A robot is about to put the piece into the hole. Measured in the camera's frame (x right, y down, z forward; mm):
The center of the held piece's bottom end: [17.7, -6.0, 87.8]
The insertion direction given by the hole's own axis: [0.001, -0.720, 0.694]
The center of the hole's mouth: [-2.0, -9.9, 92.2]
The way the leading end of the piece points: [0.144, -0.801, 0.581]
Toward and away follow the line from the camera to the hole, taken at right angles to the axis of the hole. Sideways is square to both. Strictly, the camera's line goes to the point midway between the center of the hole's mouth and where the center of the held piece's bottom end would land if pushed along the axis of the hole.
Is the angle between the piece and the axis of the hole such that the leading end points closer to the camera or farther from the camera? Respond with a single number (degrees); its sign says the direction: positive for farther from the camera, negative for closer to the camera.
-7
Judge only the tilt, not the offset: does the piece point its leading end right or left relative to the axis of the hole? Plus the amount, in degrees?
right, 9°
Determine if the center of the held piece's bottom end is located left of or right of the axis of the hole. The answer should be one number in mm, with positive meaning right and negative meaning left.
19.6
